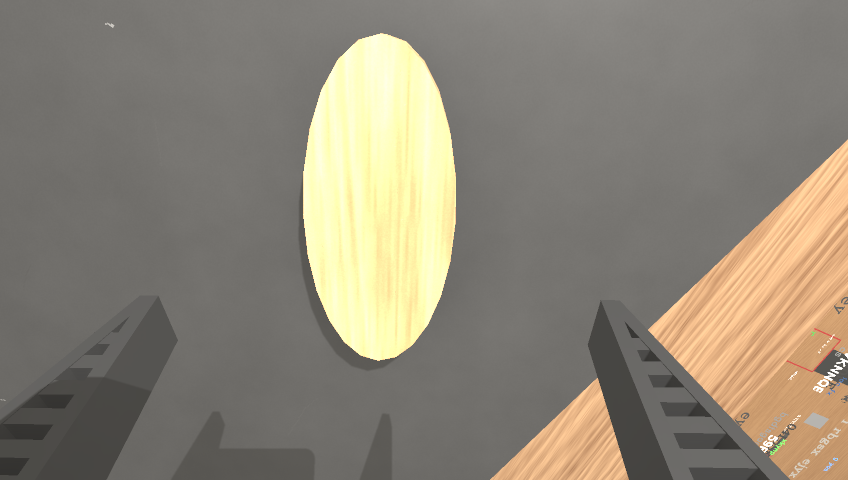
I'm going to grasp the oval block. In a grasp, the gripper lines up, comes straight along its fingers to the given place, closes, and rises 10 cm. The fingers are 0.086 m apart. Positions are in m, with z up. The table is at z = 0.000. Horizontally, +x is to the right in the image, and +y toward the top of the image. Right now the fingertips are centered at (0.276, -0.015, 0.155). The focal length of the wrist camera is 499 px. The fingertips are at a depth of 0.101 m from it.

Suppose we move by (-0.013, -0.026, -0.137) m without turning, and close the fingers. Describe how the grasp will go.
It's held firmly, and lifts cleanly.

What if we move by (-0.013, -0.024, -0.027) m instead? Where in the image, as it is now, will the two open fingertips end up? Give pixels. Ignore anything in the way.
(186, 344) and (503, 348)

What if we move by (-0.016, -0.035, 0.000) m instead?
(126, 450) and (501, 455)

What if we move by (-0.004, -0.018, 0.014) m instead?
(132, 436) and (584, 442)
